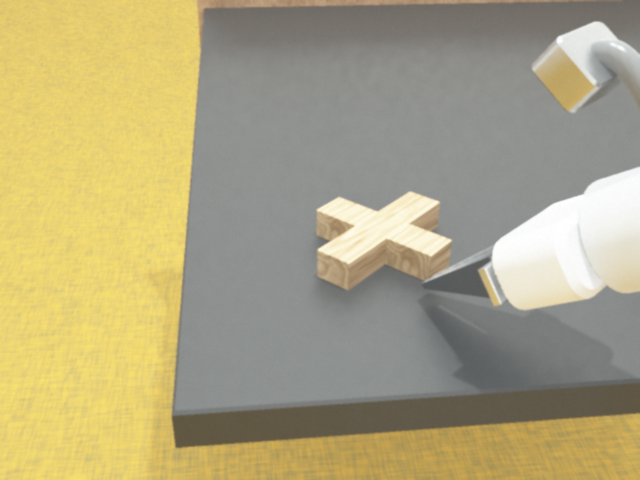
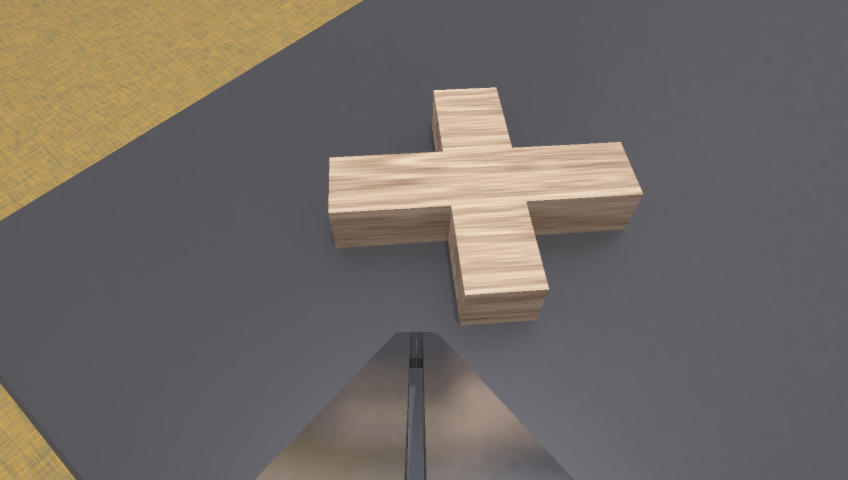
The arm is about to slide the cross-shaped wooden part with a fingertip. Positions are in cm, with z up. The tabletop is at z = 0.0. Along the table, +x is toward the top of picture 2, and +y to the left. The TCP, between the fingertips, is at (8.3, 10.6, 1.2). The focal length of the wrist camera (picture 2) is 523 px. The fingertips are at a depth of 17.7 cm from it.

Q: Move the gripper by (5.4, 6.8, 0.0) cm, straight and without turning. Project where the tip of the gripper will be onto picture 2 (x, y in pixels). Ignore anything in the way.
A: (245, 210)

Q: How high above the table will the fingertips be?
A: 1.2 cm

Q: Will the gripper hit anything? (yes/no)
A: no
